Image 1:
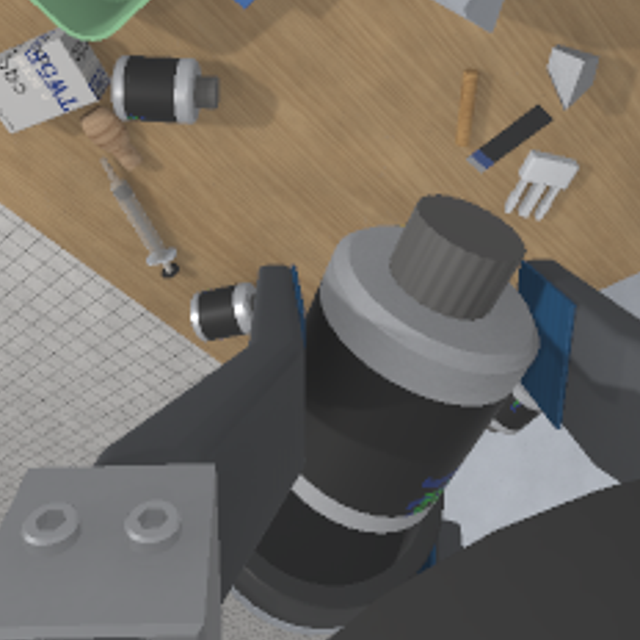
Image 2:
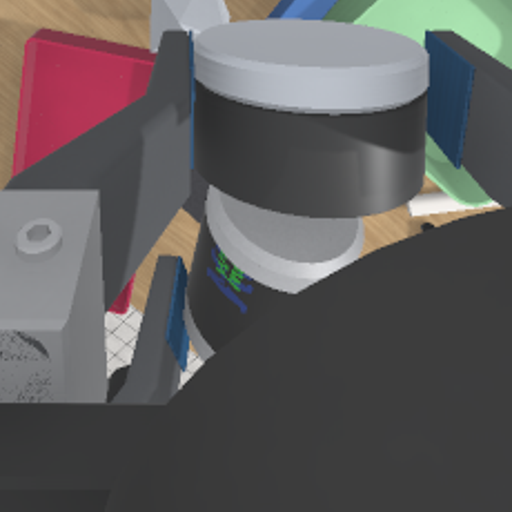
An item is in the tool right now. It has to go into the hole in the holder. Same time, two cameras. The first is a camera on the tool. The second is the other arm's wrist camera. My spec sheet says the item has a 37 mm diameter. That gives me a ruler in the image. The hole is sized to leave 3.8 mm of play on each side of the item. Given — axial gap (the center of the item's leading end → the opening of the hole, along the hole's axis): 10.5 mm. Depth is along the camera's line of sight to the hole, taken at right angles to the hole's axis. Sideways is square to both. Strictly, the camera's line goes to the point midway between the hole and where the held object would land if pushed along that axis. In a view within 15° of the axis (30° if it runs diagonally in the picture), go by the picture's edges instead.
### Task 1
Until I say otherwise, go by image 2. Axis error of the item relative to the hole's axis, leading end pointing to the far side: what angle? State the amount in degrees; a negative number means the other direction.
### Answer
-17
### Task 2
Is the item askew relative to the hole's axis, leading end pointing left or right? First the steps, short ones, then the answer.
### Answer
Leading end at (287, 198)
30 mm back along its center line: (260, 283)
If it were straight, that would be at (285, 318)
The difference has a component of 26.6 px left
At about 4.1 px/mm, that's 26.6 / 4.1 = 6.5 mm
Its back end leans asin(6.5 / 30) = 13° that way, so its leading end points right
Answer: Right
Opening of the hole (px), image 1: (324, 468)
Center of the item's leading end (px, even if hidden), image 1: (347, 450)
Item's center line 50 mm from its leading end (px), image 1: (452, 258)
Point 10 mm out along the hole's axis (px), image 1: (331, 449)
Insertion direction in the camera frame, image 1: [-0.07, 0.68, 0.73]
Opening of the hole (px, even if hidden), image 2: (302, 156)
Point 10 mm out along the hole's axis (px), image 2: (301, 197)
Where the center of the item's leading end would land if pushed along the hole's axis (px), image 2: (288, 156)
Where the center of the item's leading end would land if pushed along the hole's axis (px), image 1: (338, 469)
